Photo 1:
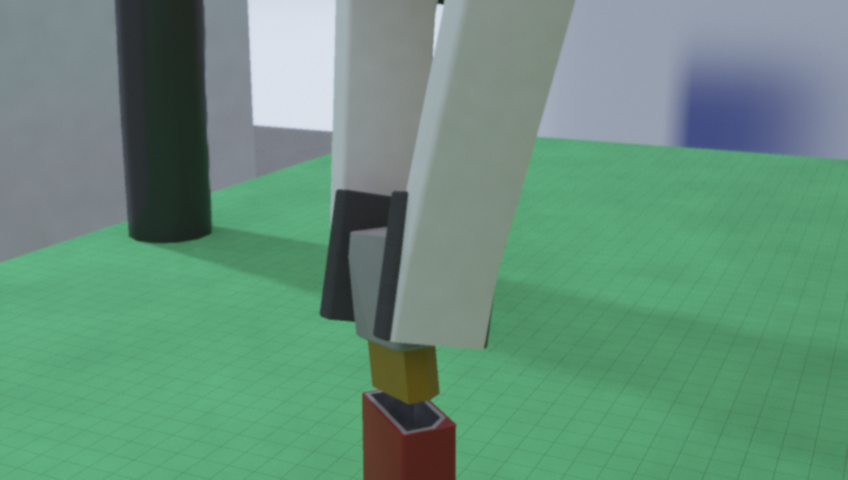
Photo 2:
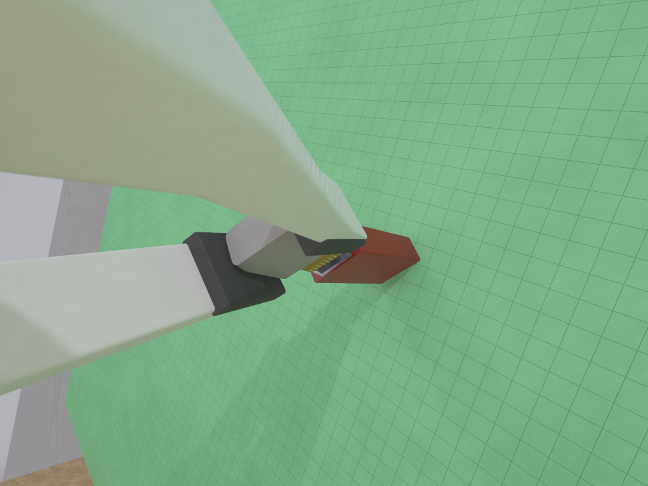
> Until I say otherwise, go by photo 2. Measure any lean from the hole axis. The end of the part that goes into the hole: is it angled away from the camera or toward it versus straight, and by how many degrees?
Away from the camera, 8°
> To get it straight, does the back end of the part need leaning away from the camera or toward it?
Away from the camera
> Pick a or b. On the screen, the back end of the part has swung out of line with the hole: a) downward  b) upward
b
